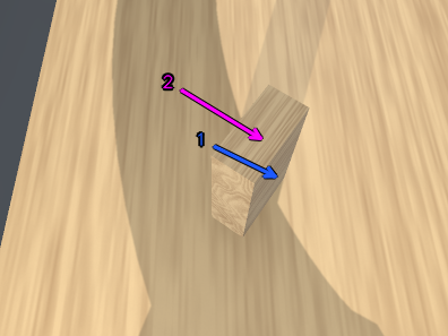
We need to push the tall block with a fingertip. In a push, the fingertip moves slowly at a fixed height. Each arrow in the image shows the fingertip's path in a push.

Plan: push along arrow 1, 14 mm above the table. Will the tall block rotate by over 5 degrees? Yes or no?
Yes
